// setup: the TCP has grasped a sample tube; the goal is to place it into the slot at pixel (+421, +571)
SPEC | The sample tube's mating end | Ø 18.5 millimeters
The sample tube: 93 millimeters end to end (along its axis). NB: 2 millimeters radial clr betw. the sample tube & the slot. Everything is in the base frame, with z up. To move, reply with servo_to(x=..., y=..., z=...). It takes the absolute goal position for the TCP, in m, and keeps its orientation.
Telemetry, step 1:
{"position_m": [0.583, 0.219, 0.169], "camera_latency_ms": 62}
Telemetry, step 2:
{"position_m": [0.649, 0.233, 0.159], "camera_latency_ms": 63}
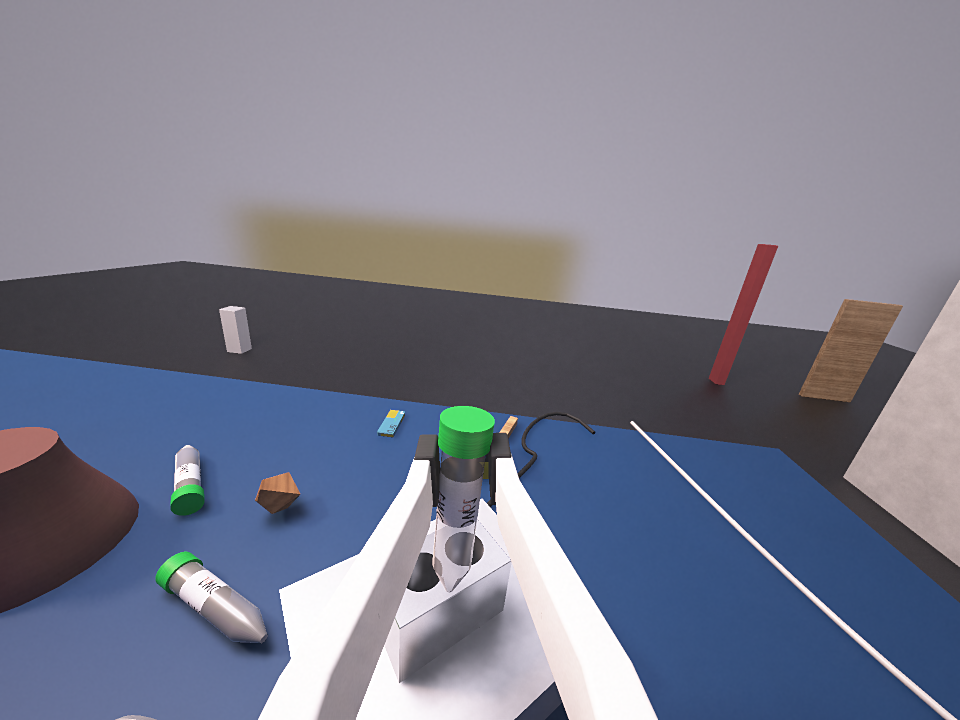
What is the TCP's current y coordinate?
0.233
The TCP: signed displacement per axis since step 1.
[0.066, 0.014, -0.010]
